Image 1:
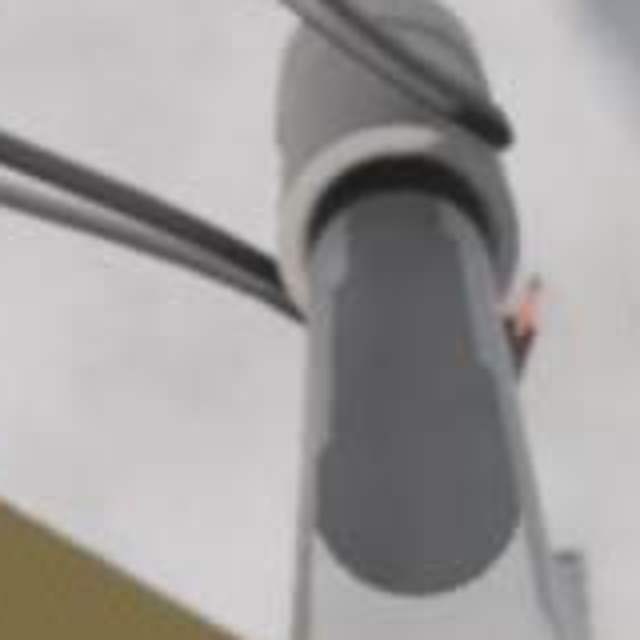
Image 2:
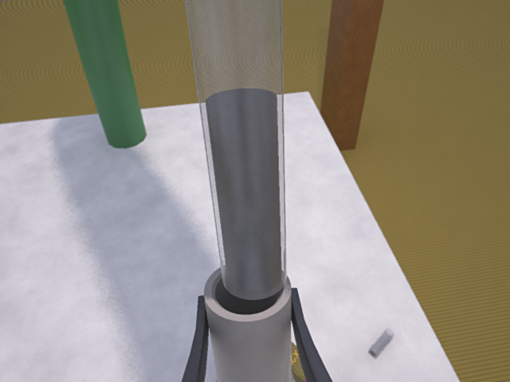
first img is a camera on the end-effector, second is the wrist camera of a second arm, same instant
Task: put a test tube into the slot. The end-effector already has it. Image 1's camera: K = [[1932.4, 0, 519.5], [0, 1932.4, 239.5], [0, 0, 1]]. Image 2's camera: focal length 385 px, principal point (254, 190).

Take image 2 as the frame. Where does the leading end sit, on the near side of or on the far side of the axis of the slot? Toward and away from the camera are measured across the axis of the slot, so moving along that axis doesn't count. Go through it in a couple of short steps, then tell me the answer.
Image 2: leading end at (254, 277), slot at (247, 287)
Image 1: leading end at (400, 275), slot at (399, 243)
Let g be the gap along the axis, d the offset away from image 2's camera, and s the offset to the right in image 2
s ≈ 3.0 mm
In image 2 it looks 3.3 mm out along the axis: 0.73 g + 0.69 d - 0.01 s = 3.3
In image 1 it looks -0.4 mm across the axis (right is positive): 0.77 d - 0.64 s = -0.4
Solving: g = 2.7 mm, d = 2.0 mm
Final answer: far side

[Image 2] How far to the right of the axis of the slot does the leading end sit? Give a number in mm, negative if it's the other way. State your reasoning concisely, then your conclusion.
Leading end at (254, 277), slot at (247, 287)
Gap along the axis ≈ 2.8 mm
Pushed straight in, it lands at (255, 283)
Its miss has a component of 7.7 px right
Scale that way ≈ 2.6 px/mm
Offset = 7.7 / 2.6 = 3.0 mm
Final answer: +3.0

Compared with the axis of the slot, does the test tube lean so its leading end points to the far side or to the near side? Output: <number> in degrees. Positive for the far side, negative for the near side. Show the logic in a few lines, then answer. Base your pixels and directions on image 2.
Leading end at (254, 277)
50 mm back along its center line: (245, 160)
If it were straight, that would be at (247, 159)
The difference has a component of 1.4 px to the near side
At about 1.32 px/mm, that's 1.4 / 1.32 = 1.1 mm
Its tail end leans asin(1.1 / 50) = 1° that way, so its leading end points to the far side
Final answer: +1
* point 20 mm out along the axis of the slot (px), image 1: (405, 297)
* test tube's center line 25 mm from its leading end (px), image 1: (405, 342)
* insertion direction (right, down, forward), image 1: [-0.10, -0.34, 0.94]
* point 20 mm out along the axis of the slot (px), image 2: (244, 245)
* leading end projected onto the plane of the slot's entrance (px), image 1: (399, 268)
